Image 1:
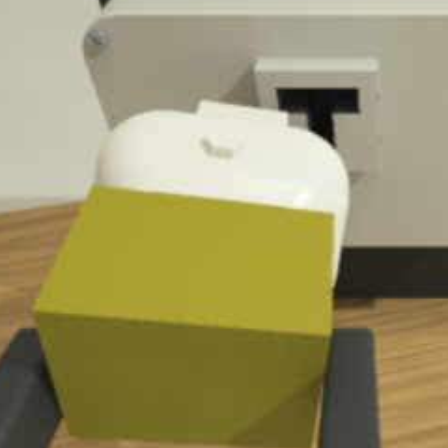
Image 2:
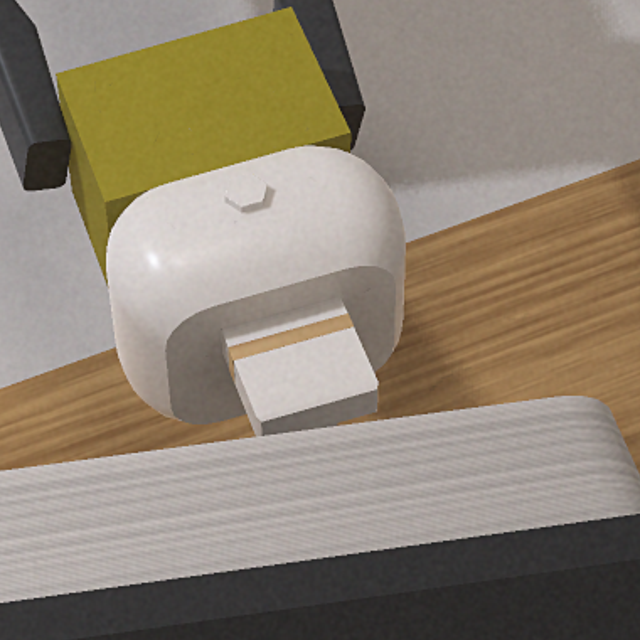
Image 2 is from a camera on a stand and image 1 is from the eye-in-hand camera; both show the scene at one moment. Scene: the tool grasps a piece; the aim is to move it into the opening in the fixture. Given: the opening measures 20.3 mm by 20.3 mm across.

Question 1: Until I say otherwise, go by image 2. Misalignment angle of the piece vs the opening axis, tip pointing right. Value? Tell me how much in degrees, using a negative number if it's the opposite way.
2.5

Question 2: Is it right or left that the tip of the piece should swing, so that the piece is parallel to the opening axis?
left

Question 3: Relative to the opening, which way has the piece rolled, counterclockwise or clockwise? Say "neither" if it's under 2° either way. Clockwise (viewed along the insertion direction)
clockwise

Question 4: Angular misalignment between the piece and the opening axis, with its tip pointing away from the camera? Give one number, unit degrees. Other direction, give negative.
1.3

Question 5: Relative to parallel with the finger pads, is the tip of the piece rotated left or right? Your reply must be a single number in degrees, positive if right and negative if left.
2.8
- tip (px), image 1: (244, 141)
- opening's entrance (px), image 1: (320, 124)
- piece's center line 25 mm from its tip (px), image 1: (231, 203)
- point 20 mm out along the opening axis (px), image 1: (313, 169)
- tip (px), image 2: (319, 438)
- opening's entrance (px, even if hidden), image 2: (226, 501)
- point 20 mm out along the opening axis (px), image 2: (193, 400)
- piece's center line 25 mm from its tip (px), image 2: (269, 317)
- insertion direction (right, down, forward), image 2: [0.17, 0.78, -0.61]
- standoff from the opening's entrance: 9.1 mm
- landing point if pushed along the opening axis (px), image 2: (336, 484)
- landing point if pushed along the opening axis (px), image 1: (250, 121)

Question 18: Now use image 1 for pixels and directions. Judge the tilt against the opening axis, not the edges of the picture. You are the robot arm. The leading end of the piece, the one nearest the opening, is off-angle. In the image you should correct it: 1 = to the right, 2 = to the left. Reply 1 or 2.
1

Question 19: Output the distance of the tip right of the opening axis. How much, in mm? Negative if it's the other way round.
-17.2
